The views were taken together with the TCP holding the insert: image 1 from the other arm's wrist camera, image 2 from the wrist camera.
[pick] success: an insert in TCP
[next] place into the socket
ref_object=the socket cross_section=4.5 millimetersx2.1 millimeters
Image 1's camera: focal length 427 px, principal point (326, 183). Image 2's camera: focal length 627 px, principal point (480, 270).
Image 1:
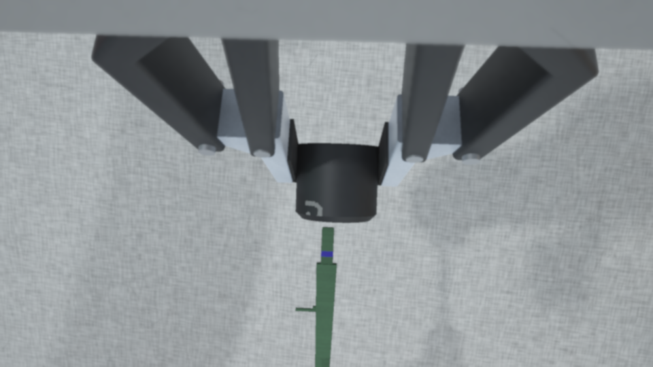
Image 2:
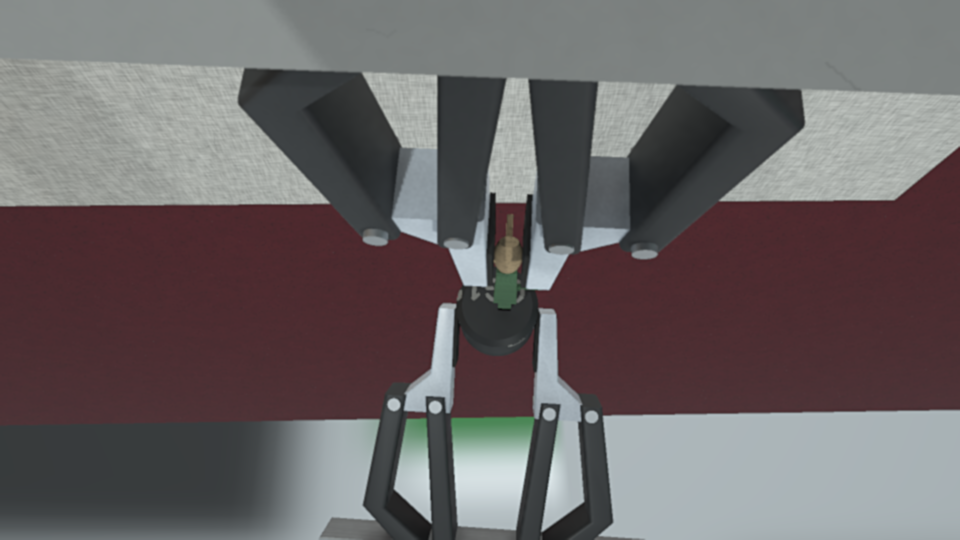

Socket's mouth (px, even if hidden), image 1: (328, 218)
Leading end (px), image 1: (328, 227)
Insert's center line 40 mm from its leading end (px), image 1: (323, 340)
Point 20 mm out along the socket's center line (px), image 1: (326, 275)
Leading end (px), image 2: (504, 305)
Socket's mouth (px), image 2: (504, 307)
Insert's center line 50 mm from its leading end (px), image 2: (507, 267)
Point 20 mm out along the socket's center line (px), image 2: (504, 294)
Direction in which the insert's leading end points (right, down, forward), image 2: [0.02, 0.25, 0.97]
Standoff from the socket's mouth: 0.003 m
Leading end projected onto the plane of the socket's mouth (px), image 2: (504, 307)
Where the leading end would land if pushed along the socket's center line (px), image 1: (328, 218)
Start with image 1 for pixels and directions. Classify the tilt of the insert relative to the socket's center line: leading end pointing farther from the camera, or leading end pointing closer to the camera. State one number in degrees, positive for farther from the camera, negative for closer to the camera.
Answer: 1
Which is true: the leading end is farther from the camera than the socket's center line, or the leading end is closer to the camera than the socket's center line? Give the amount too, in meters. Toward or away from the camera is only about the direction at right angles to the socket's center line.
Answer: 0.000 m
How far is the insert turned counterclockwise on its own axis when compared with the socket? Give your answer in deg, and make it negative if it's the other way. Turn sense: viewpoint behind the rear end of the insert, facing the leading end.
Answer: 0
